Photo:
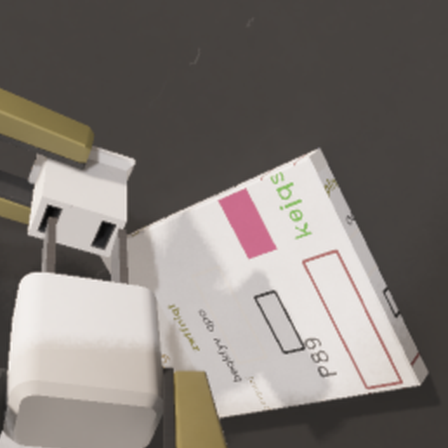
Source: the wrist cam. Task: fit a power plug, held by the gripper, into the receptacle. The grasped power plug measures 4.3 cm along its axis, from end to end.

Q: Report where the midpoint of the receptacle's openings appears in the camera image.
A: [76, 228]
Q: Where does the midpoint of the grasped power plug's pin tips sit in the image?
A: [84, 234]
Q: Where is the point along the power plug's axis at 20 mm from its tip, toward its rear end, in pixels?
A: [84, 314]
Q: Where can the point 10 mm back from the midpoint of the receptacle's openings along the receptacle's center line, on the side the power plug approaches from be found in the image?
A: [74, 257]
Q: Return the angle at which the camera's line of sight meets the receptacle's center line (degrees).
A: 40
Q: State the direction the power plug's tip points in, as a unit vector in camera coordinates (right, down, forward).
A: [-0.06, -0.74, 0.67]
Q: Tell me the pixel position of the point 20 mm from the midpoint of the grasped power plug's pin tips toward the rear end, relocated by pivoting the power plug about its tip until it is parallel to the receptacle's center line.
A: [79, 313]
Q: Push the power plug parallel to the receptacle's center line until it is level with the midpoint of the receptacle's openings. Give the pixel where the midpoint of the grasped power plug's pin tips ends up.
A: [89, 152]
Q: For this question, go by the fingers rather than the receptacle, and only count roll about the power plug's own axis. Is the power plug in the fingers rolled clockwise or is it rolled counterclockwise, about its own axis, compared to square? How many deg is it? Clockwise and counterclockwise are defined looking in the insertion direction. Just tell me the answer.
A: 15 degrees clockwise
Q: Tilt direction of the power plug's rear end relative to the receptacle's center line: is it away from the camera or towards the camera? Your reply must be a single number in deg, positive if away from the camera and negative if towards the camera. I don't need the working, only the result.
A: 1
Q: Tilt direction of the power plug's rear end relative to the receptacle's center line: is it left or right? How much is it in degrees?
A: 2 degrees right
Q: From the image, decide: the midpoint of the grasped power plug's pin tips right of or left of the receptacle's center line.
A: Right
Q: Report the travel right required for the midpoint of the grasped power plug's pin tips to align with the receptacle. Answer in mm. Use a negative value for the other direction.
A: -1.6
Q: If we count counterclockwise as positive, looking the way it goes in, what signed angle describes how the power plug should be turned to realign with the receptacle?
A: -7°
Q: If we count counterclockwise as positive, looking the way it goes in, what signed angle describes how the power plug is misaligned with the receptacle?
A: 7°
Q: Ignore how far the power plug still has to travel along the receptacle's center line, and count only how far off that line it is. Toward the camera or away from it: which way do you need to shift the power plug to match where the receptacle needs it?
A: Away
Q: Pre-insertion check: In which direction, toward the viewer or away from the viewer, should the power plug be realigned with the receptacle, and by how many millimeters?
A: Away from the viewer, 20.6 mm
